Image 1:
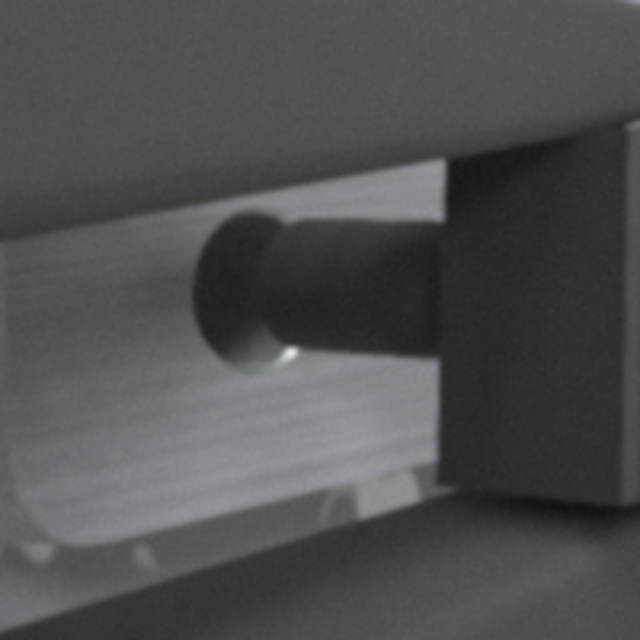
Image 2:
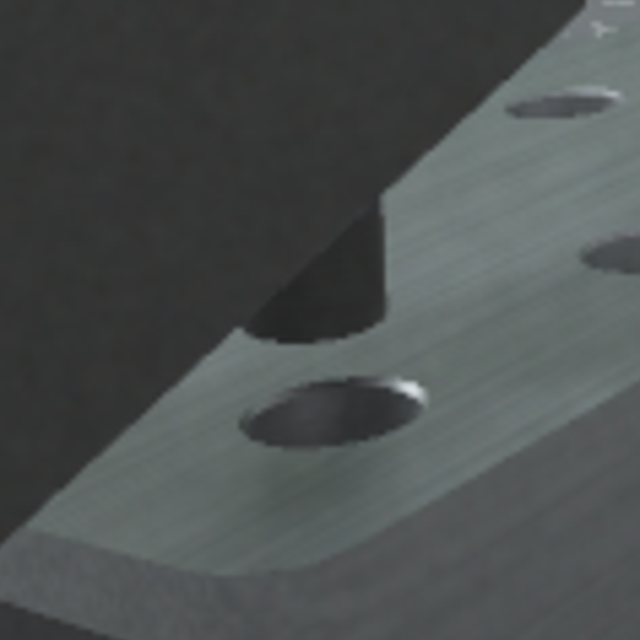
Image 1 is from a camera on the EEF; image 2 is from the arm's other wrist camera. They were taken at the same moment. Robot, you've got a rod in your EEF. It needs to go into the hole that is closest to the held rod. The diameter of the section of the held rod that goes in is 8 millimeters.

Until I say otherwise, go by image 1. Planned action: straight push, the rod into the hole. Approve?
No. Swing the rod's tail end 3.3° toward the top of the picture, pivoting on its leading end. Move the rod 0.8 mm to the far side. Then slide it straight in.
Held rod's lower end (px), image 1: (308, 283)
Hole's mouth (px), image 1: (257, 289)
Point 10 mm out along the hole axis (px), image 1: (372, 285)
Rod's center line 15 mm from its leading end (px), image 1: (491, 292)
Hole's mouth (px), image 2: (334, 411)
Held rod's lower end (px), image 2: (313, 316)
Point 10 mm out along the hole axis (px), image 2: (320, 226)
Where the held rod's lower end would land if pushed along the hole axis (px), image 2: (320, 415)
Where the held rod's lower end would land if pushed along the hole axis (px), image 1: (248, 285)
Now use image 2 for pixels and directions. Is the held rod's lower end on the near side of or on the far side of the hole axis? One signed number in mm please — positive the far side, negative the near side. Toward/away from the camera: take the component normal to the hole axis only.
-0.3
